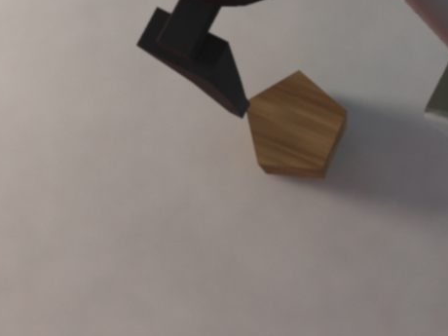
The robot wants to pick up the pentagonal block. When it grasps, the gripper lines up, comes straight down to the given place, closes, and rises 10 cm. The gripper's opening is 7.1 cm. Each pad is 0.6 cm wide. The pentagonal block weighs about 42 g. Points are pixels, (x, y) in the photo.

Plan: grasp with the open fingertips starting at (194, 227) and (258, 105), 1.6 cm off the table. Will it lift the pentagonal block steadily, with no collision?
No
